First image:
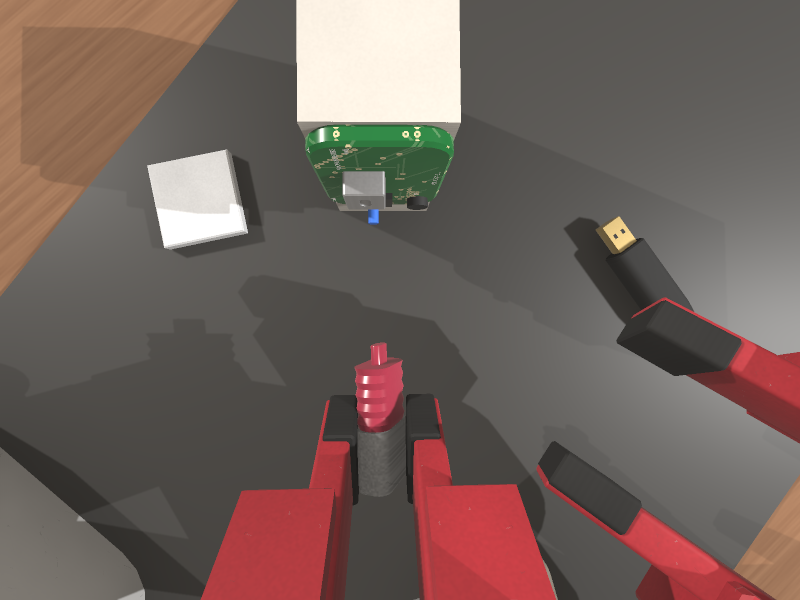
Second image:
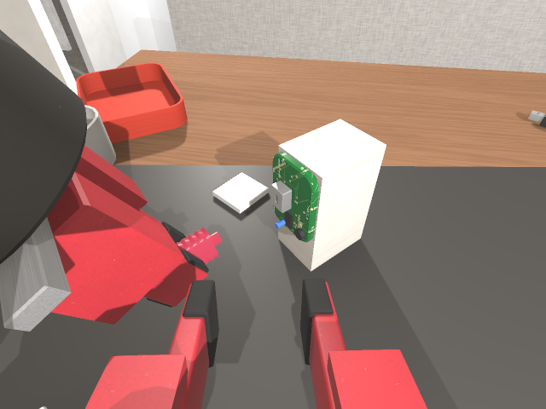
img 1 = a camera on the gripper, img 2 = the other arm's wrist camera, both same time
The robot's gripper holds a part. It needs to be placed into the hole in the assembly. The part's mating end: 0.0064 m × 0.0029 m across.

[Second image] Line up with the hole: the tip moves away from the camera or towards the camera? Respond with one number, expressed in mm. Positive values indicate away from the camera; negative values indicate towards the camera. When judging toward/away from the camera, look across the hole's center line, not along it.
1
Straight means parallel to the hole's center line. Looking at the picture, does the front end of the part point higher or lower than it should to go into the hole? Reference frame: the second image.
higher
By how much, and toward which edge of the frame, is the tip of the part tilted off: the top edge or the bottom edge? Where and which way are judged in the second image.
3° toward the top edge
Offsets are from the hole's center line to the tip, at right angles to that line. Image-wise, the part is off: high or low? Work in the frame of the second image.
Low
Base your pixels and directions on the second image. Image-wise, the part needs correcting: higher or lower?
Higher
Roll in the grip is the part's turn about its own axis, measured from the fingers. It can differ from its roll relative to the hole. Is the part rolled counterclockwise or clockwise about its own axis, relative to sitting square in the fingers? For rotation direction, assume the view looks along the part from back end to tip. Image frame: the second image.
counterclockwise
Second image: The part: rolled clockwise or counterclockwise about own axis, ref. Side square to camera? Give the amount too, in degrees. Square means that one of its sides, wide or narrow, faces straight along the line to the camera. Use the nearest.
Hard to tell from this view: probably between 42 degrees clockwise and 5 degrees clockwise. I'd look again from closer, or from another side.
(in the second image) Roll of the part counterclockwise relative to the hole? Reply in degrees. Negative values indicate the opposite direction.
23
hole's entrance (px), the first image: (365, 203)
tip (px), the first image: (378, 344)
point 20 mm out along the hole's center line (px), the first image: (365, 277)
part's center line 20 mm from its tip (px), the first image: (381, 416)
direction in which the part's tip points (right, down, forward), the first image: [-0.04, -1.00, -0.03]
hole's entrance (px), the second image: (276, 199)
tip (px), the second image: (219, 236)
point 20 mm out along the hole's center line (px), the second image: (246, 214)
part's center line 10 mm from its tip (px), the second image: (202, 247)
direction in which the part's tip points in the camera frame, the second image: [0.79, -0.47, 0.40]
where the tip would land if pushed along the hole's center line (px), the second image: (280, 204)
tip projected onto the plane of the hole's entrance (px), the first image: (377, 205)
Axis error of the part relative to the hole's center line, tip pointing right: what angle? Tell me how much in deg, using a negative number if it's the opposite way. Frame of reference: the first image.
-2
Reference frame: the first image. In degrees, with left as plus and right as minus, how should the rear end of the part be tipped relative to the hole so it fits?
+2°
